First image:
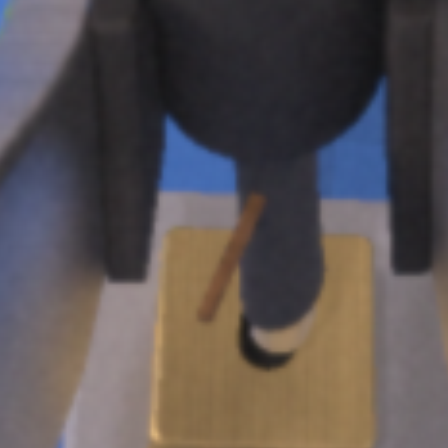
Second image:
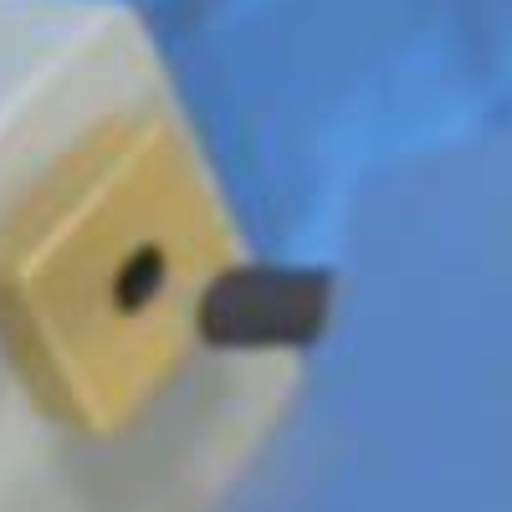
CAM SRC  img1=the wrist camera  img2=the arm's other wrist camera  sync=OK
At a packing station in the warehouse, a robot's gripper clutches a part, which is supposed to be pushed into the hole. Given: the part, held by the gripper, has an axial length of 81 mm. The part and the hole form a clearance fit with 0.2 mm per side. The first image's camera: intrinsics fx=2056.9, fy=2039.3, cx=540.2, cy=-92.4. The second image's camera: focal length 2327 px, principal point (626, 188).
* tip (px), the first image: (285, 319)
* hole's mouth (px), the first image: (267, 333)
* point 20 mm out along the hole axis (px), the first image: (293, 206)
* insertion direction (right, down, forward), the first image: [-0.20, 0.62, 0.76]
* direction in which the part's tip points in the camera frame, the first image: [-0.07, 0.67, 0.74]
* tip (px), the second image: (179, 305)
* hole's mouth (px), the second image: (139, 279)
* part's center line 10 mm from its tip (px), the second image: (279, 307)
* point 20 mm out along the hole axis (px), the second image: (344, 316)
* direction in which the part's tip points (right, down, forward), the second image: [-0.84, 0.02, 0.54]
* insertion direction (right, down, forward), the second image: [-0.86, -0.12, 0.50]
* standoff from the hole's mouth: 4.5 mm
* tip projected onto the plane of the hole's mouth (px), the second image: (135, 297)
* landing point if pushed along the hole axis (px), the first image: (279, 346)
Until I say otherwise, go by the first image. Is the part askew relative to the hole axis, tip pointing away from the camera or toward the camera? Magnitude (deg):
2.0° toward
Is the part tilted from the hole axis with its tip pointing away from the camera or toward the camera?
toward
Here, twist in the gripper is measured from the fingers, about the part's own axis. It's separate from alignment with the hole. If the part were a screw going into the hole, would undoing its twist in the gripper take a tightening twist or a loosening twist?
It would take a loosening twist of 19.2 degrees.
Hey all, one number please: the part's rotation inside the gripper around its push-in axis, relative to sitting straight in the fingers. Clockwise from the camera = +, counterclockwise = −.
19.2°
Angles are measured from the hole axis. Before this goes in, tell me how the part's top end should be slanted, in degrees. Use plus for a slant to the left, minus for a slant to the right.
-7.8°
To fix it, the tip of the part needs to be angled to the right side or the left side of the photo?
It needs to be angled to the left side.
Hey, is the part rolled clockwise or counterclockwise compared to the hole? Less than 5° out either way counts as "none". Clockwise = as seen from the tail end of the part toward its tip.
clockwise
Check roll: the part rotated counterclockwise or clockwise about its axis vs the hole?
clockwise
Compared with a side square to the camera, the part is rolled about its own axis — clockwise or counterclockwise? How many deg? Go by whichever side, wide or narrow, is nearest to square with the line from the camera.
22.1° clockwise
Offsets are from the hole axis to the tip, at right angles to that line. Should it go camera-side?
No.
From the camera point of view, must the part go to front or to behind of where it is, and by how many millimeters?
To behind, 0.9 mm
